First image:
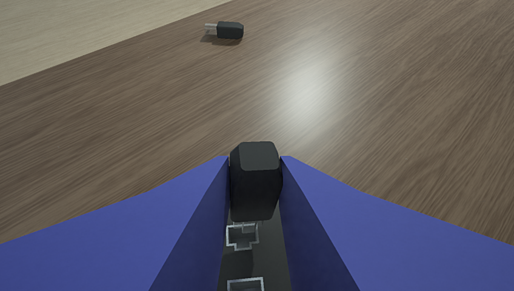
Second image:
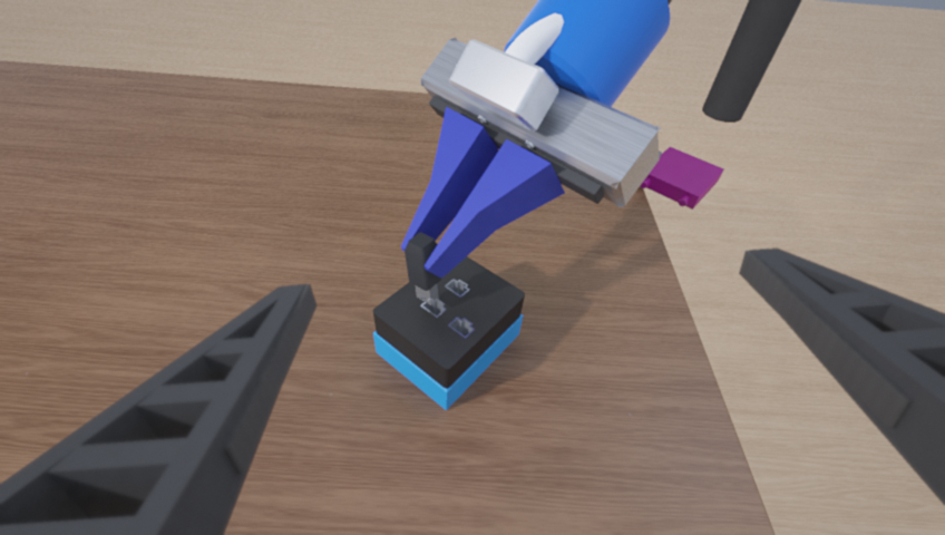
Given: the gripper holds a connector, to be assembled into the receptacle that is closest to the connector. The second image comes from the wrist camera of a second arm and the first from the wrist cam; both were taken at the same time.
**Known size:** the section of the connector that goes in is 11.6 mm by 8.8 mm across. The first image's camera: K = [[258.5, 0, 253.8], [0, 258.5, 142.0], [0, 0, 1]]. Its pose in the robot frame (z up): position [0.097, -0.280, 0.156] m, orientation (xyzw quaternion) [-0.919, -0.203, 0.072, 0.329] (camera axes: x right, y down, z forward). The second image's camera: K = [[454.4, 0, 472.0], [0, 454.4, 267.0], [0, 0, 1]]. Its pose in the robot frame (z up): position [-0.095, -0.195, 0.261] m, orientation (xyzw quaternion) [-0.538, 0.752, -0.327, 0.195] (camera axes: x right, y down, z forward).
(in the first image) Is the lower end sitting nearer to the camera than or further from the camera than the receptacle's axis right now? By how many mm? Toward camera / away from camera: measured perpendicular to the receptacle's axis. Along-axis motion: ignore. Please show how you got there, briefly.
The first image: lower end at (247, 219), receptacle at (242, 234)
The second image: lower end at (427, 298), receptacle at (433, 307)
Let g be the gap along the axis, d the offset away from the first image's camera, and s the offset to the right in the first image
s ≈ 2.5 mm
In the first image it looks 5.3 mm out along the axis: 0.34 g + 0.94 d - 0.03 s = 5.3
In the second image it looks 5.5 mm out along the axis: 0.64 g - 0.56 d + 0.53 s = 5.5
Solving: g = 8.8 mm, d = 2.6 mm
=> further, 2.6 mm
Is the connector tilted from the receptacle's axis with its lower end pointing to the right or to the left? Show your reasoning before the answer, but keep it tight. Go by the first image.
Lower end at (247, 219)
30 mm back along its center line: (253, 181)
If it were straight, that would be at (245, 182)
The difference has a component of 8.6 px to the right
At about 3.09 px/mm, that's 8.6 / 3.09 = 2.8 mm
Its top leans asin(2.8 / 30) = 5° that way, so its lower end points to the left
=> left
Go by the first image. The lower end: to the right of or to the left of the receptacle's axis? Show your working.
Lower end at (247, 219), receptacle at (242, 234)
Gap along the axis ≈ 8.9 mm
Pushed straight in, it lands at (247, 228)
Its miss has a component of 5.7 px to the right
Scale that way ≈ 2.3 px/mm
Offset = 5.7 / 2.3 = 2.5 mm
=> right
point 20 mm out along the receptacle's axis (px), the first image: (240, 214)
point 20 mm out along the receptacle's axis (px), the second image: (433, 285)
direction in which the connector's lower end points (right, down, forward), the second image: [0.01, 0.74, 0.67]
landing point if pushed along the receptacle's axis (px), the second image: (427, 307)
